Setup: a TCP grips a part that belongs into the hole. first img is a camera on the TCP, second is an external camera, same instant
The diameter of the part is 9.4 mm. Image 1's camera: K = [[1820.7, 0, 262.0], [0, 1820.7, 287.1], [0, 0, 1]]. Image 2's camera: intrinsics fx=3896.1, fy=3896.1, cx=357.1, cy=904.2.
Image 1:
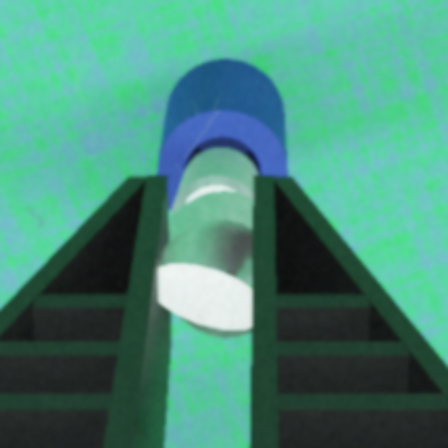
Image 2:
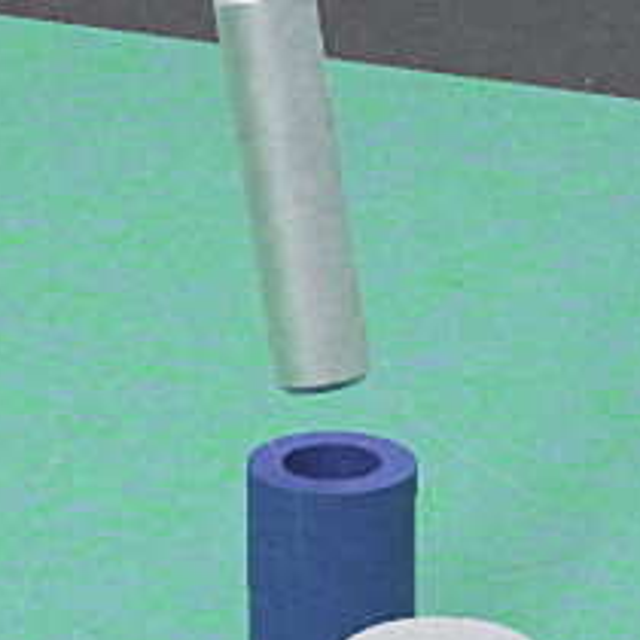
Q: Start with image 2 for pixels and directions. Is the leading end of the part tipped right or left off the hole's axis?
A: Right
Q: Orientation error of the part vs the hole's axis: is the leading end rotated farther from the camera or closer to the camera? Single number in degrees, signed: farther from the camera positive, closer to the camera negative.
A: -10
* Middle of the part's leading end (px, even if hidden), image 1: (221, 185)
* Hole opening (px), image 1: (222, 173)
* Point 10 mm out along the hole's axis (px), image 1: (221, 200)
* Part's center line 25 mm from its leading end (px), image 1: (218, 209)
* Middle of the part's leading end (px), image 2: (324, 385)
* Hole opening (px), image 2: (331, 462)
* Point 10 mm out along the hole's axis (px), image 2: (331, 363)
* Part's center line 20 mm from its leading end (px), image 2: (291, 175)
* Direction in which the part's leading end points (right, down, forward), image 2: [0.15, 0.94, 0.31]
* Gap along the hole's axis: 7.5 mm
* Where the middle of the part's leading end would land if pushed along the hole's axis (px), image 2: (324, 459)
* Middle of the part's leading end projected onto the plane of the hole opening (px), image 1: (222, 166)
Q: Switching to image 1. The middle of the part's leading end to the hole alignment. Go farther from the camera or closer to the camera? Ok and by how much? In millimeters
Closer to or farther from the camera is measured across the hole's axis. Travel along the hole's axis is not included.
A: 1.0 mm farther
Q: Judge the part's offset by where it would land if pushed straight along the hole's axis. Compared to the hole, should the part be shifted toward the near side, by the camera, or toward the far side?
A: Toward the far side, 1.0 mm.
